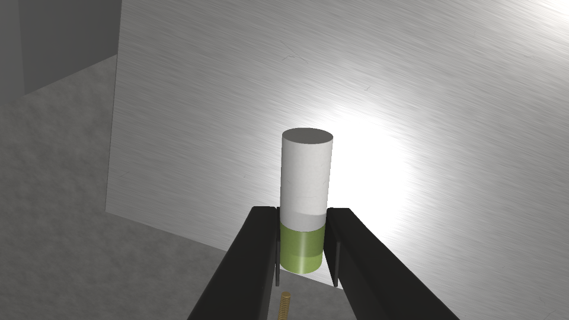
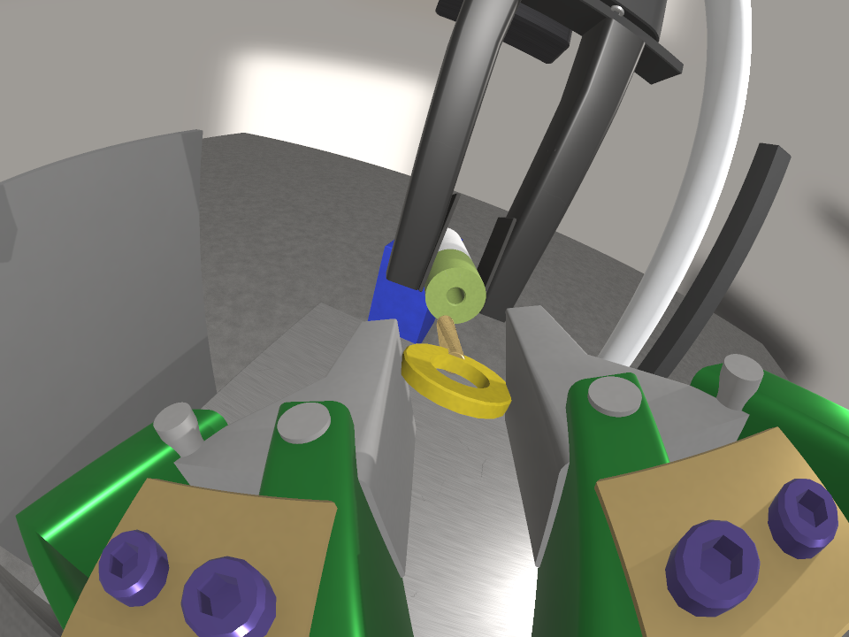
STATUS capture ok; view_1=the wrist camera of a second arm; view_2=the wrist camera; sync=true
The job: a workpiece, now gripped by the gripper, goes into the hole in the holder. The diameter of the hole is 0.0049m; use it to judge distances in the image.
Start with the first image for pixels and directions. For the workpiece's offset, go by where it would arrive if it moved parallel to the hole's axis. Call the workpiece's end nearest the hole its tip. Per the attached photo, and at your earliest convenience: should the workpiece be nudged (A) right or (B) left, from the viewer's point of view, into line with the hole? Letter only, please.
A

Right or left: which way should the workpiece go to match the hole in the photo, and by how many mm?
Right, 4.8 mm

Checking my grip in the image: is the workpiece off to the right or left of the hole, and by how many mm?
Left, 4.8 mm

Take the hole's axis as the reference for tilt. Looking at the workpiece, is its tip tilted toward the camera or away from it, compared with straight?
away

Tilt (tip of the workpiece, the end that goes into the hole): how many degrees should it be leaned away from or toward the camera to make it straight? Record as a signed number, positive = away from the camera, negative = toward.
-11°

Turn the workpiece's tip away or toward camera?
toward

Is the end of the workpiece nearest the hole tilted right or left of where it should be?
right

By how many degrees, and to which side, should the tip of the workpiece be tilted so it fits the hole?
5° to the left
